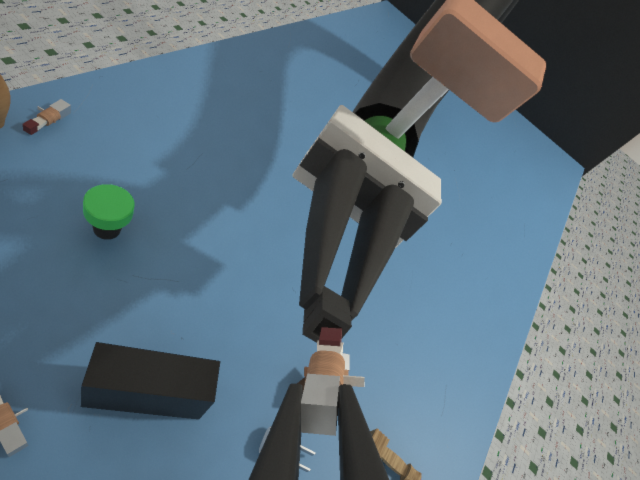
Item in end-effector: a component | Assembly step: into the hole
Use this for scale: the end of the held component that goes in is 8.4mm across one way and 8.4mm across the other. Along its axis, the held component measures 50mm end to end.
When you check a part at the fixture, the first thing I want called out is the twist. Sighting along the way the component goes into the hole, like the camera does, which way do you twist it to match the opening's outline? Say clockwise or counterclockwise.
clockwise
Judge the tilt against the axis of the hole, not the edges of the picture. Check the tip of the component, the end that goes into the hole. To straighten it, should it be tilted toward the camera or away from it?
Toward the camera
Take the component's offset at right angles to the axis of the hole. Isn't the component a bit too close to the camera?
Yes
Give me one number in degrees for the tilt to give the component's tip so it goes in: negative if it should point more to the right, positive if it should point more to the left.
+6°
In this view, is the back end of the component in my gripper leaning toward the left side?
Yes
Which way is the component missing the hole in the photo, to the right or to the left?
It's missing it to the right.
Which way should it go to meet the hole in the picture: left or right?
Left
